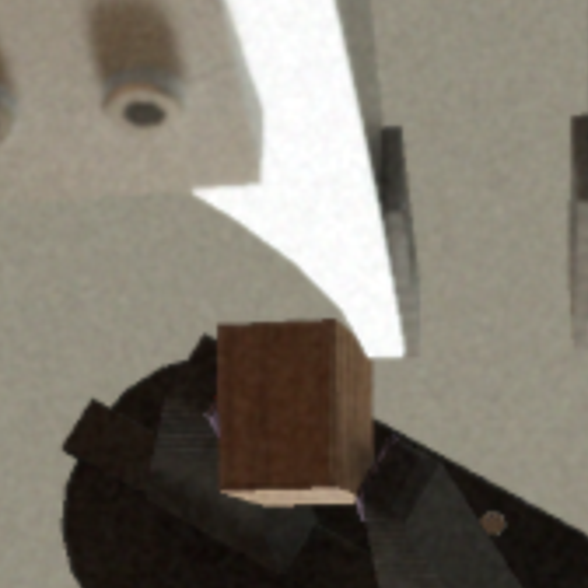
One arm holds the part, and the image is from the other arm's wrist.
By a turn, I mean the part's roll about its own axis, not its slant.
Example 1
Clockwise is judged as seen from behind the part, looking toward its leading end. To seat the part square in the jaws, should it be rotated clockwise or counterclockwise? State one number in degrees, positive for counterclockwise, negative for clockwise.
30
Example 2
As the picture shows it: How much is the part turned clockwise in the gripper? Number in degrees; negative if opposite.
-30
